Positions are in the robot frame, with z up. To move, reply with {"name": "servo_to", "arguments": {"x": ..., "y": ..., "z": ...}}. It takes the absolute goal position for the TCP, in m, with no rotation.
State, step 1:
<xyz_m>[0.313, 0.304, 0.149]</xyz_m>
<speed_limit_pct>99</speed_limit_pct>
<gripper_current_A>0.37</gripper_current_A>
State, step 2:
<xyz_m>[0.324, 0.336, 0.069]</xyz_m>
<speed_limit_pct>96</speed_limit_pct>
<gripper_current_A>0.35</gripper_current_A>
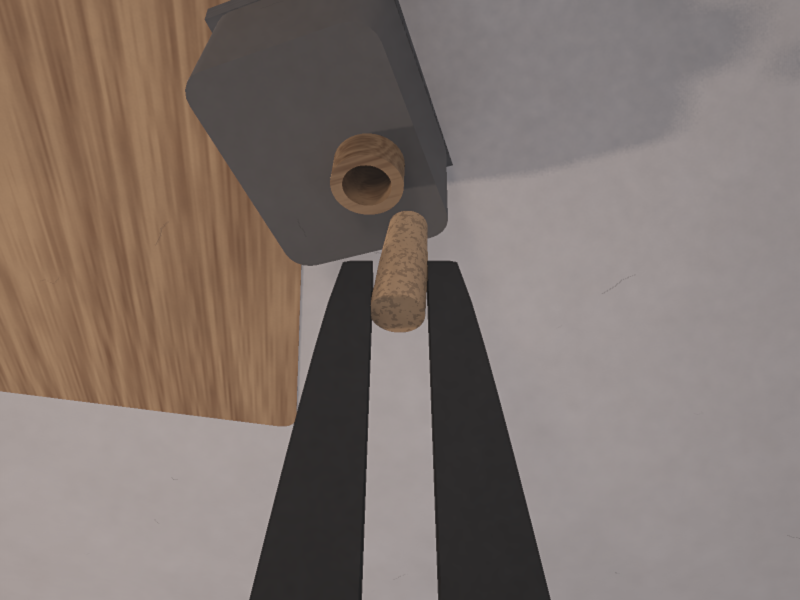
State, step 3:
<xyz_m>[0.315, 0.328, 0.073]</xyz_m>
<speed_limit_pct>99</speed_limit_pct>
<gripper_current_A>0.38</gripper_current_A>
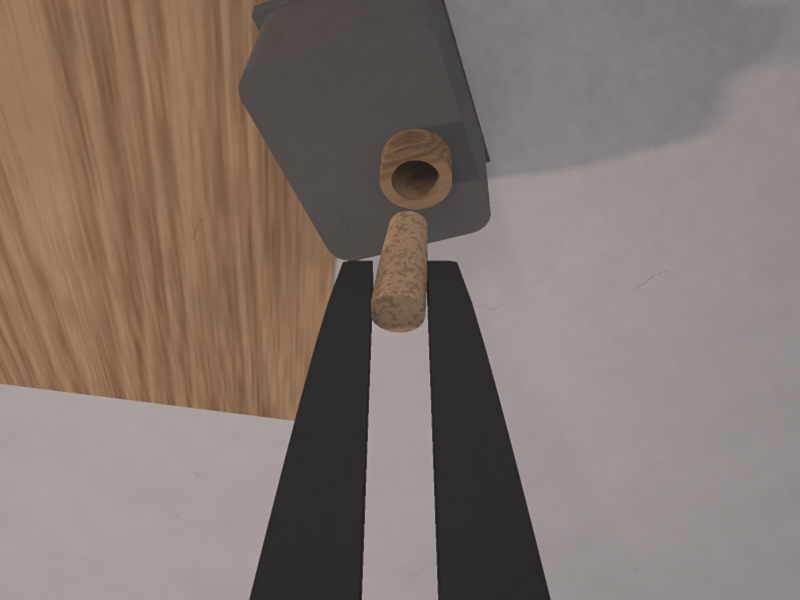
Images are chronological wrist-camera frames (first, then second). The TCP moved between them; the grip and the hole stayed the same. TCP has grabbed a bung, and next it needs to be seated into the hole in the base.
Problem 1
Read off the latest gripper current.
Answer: 0.38 A
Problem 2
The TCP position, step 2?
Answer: [0.324, 0.336, 0.069]
